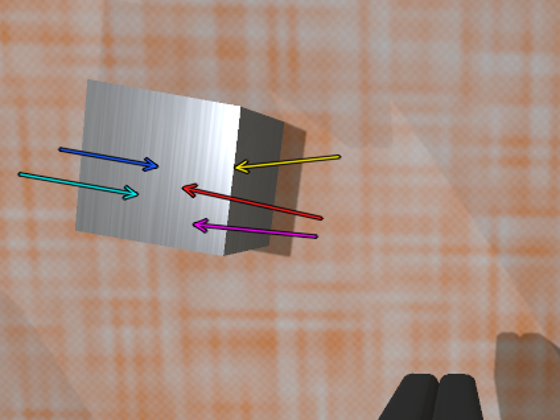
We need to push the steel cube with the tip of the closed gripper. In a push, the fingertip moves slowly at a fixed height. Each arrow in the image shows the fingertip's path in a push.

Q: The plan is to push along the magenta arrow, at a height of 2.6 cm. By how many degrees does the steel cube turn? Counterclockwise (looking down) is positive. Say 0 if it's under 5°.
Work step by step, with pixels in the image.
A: The push goes from (315, 236) to (195, 224).
In the image, it goes mostly left.
The center of mass is at (188, 171). Projected to the push's height, it's at (176, 170).
The push's line passes below the center of mass.
Pushing left, below the center of mass, turns it clockwise.
Answer: -28
